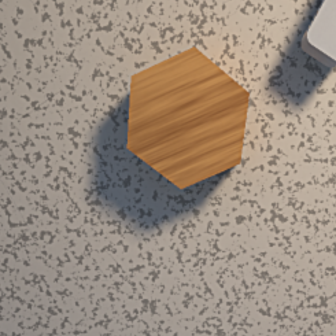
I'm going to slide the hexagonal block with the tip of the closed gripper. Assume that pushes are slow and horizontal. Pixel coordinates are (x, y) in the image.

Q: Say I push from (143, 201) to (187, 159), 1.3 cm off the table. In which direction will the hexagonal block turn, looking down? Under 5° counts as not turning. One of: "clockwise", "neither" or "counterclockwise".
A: counterclockwise
